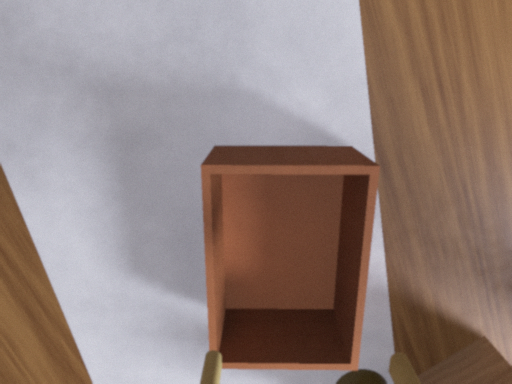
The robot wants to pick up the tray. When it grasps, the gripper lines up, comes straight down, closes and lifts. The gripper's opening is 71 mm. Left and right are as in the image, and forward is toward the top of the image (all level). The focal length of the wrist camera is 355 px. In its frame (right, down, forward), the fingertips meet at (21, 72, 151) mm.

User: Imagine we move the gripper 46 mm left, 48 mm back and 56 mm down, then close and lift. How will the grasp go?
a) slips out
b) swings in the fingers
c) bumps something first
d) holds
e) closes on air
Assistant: e

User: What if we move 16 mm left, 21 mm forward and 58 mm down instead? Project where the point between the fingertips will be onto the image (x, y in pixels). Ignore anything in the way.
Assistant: (266, 254)

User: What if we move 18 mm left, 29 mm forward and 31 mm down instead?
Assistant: (263, 265)

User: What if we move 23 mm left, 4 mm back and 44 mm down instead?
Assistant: (253, 306)

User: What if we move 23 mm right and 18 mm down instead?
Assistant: (349, 333)

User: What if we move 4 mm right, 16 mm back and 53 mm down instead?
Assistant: (299, 315)

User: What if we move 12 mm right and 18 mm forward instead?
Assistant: (336, 327)
